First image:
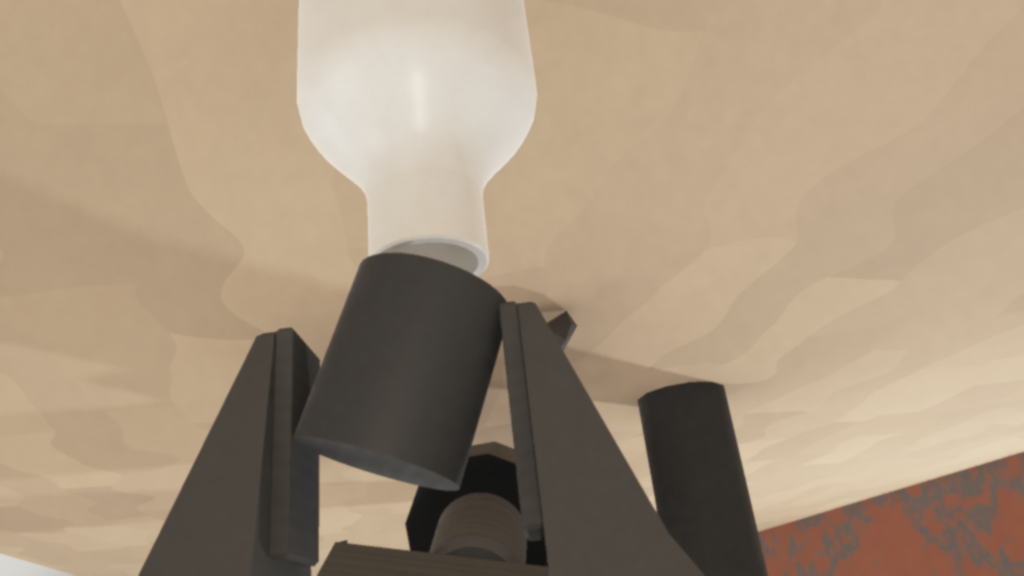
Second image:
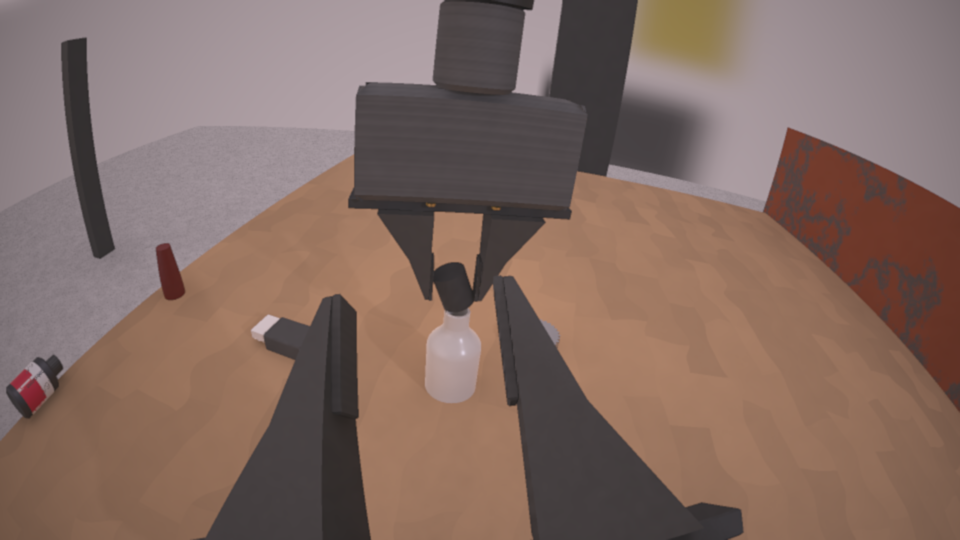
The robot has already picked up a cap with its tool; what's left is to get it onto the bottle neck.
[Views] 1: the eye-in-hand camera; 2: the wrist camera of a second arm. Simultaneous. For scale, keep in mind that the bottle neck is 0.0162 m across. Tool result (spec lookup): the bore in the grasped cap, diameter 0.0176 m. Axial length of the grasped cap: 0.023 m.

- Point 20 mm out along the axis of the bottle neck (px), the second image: x=460, y=282
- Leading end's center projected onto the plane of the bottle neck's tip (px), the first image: x=433, y=258

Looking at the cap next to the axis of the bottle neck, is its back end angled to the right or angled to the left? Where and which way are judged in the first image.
Left

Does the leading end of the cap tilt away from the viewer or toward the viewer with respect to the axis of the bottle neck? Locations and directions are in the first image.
Toward

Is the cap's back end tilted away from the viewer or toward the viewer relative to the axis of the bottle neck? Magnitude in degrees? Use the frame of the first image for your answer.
3 degrees away
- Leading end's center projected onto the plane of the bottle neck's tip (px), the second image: x=458, y=308

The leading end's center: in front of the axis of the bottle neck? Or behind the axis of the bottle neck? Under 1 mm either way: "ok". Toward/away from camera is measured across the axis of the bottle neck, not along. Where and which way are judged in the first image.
In front
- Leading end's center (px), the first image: x=435, y=290
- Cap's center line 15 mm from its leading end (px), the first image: x=399, y=398
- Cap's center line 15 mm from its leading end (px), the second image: x=452, y=282
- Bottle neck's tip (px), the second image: x=457, y=310
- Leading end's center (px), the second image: x=458, y=302
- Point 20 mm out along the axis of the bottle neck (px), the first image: x=439, y=409
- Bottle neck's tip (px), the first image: x=429, y=266
